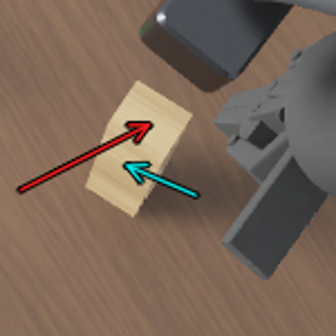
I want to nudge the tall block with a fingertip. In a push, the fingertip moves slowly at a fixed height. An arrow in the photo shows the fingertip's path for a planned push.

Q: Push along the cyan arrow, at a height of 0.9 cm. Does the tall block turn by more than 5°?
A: Yes.
